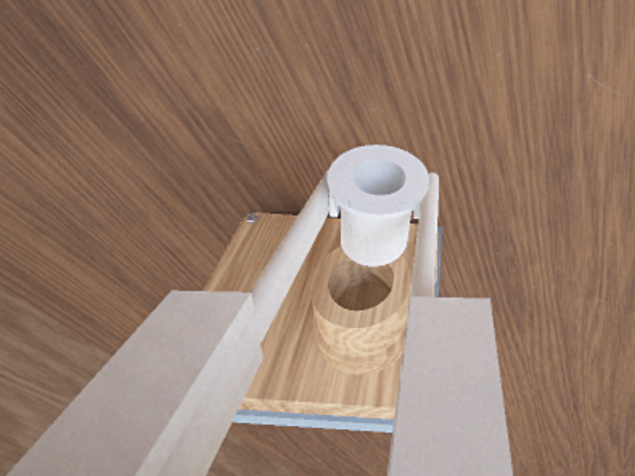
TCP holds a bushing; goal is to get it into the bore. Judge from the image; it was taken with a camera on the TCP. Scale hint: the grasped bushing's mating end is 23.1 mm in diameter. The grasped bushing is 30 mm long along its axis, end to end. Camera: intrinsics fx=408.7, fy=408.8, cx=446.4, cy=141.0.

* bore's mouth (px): (361, 280)
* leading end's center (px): (374, 238)
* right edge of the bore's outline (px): (393, 275)
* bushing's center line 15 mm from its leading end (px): (376, 209)
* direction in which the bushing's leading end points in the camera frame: [-0.16, 0.78, 0.60]
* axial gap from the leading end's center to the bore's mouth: 24.9 mm
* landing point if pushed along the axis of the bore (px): (377, 278)
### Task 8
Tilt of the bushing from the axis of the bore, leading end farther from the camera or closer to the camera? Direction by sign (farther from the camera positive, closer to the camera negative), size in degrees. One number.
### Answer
0
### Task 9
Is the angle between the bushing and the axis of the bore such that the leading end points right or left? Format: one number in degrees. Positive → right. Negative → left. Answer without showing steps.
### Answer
-5
